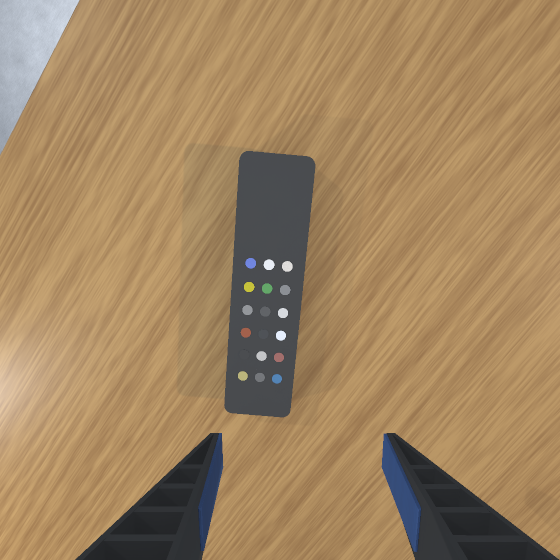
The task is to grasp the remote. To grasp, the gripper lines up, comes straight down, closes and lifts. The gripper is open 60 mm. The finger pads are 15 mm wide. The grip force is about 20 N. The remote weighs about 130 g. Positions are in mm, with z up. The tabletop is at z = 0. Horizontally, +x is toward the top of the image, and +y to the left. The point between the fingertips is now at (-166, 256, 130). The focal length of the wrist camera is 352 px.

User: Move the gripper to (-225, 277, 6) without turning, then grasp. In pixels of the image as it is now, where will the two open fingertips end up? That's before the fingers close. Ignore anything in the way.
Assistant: (224, 408) and (304, 408)

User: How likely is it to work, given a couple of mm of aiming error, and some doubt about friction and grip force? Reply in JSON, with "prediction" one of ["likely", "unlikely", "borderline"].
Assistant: {"prediction": "borderline"}
